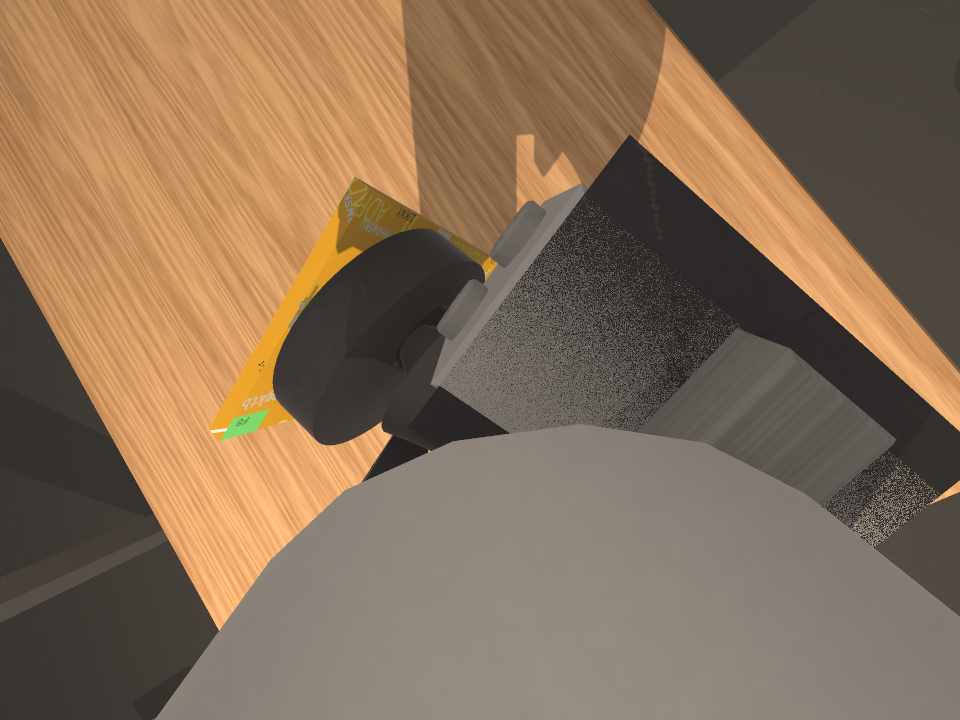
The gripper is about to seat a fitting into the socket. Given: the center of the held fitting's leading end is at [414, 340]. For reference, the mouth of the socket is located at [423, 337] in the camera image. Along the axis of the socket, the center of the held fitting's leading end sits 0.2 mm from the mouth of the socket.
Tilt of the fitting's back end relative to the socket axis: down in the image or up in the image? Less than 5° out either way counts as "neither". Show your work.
Leading end at [414, 340]
10 mm back along its center line: [435, 359]
If it were straight, that would be at [435, 359]
The difference has a component of 0.0 px down in the image
At about 2.92 px/mm, that's 0.0 / 2.92 = 0.0 mm
Its back end leans asin(0.0 / 10) = 0° that way
Final answer: neither
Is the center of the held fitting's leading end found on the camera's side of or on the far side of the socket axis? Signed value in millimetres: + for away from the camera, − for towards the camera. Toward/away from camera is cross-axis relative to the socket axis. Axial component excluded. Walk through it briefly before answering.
Leading end at [414, 340], socket at [423, 337]
Gap along the axis ≈ 0.2 mm
Pushed straight in, it lands at [413, 340]
Its miss has a component of 5.4 px towards the camera
Scale that way ≈ 0.93 px/mm
Offset = 5.4 / 0.93 = 5.8 mm
Final answer: -5.8
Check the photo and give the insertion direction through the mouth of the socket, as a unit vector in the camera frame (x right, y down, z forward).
[-0.75, -0.64, 0.18]
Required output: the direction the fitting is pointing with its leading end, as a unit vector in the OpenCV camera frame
[-0.75, -0.64, 0.19]
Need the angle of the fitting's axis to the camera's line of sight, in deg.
70°
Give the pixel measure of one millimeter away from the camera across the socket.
0.9
